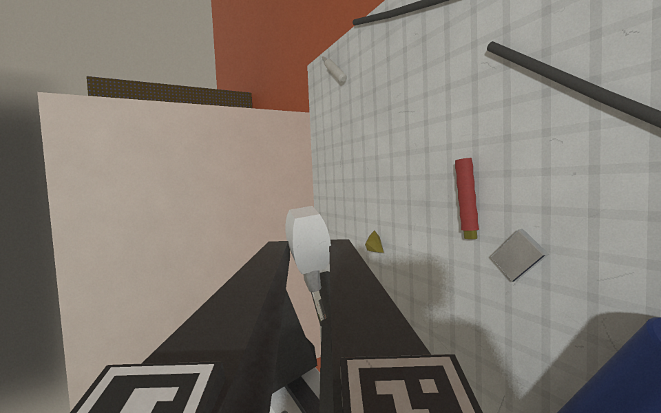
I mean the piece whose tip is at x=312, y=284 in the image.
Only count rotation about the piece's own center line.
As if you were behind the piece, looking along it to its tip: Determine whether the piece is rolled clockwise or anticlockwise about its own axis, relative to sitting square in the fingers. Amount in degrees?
17 deg anticlockwise
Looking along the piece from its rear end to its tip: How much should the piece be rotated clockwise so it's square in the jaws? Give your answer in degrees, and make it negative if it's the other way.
17
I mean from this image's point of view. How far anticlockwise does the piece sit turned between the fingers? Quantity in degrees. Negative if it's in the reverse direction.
17
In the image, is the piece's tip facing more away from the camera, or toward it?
Away
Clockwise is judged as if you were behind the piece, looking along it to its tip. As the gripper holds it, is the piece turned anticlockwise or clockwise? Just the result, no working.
Anticlockwise
